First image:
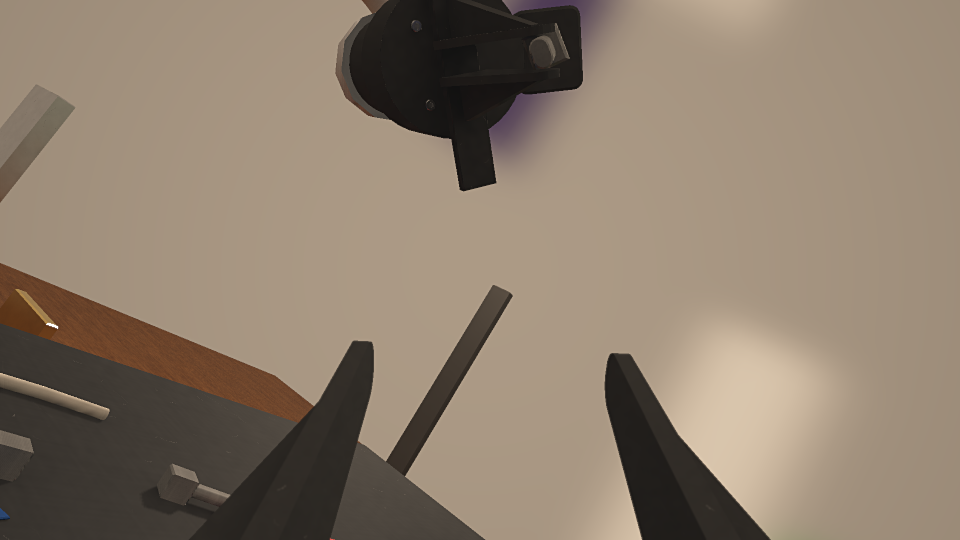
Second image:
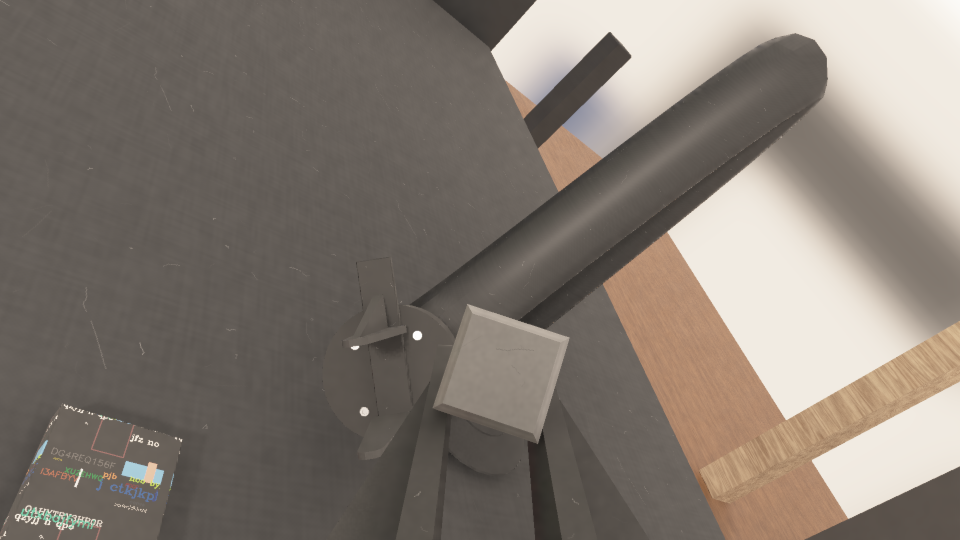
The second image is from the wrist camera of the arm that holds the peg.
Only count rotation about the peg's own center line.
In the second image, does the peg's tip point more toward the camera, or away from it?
Away
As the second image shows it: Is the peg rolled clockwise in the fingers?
Yes
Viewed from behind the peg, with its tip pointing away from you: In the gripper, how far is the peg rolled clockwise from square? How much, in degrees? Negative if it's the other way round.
15.5
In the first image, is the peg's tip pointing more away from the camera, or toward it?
Toward
